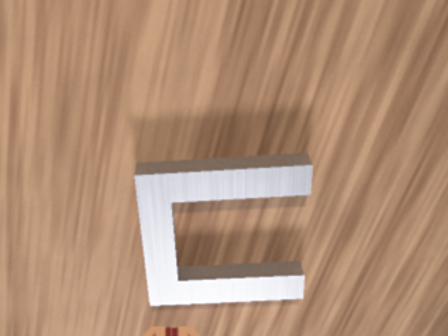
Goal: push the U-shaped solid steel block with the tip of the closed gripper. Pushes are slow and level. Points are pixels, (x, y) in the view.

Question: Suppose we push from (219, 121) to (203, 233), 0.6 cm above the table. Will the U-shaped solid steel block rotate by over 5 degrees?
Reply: No
